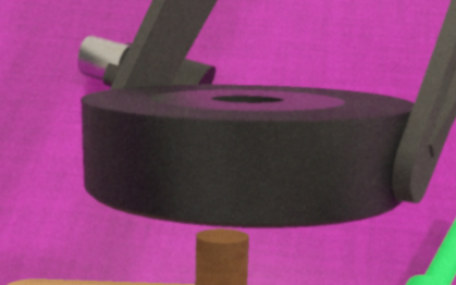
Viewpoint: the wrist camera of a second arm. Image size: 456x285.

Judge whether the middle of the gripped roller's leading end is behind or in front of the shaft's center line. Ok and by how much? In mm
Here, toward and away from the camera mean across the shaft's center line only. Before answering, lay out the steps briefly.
Leading end at (244, 188), shaft at (222, 235)
Gap along the axis ≈ 9.1 mm
Pushed straight on, it lands at (242, 242)
Its miss has a component of 6.0 px toward the viewer
Scale that way ≈ 1.62 px/mm
Offset = 6.0 / 1.62 = 3.7 mm
=> in front, 3.7 mm
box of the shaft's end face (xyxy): [195, 228, 249, 243]
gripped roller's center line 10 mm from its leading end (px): (246, 126)
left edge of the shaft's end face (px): (195, 234)
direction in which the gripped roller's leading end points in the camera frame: [-0.01, 0.94, 0.33]
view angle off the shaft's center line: 74°
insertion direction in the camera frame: [-0.01, 0.94, 0.33]
